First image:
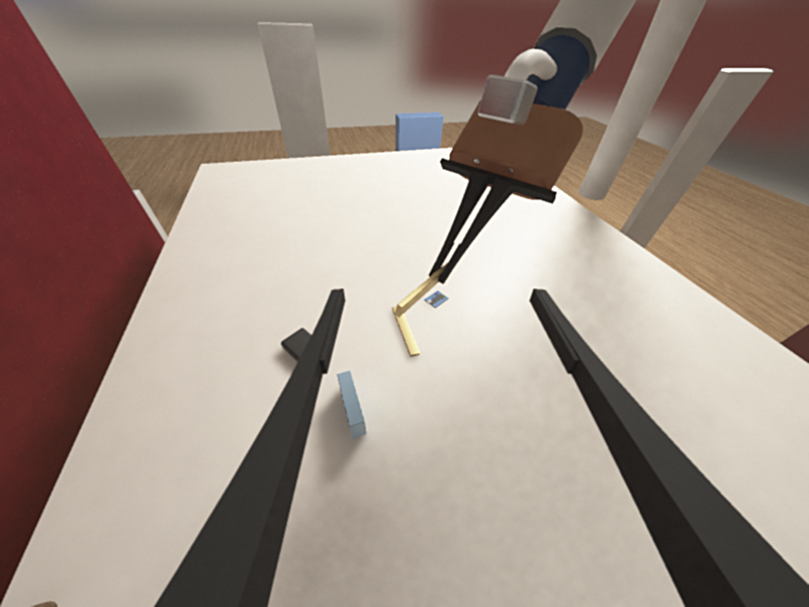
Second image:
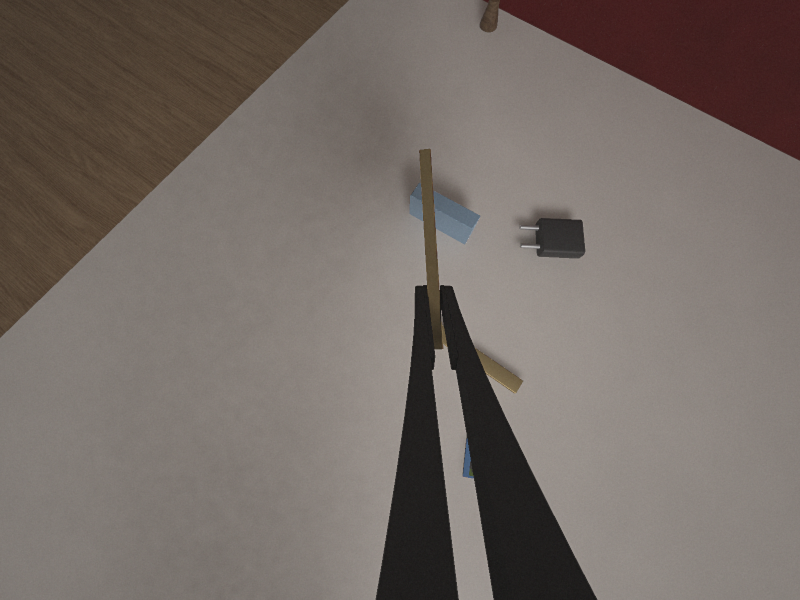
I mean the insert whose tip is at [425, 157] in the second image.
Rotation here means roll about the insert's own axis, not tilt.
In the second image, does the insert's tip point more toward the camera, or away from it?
Away
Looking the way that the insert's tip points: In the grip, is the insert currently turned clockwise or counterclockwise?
Counterclockwise
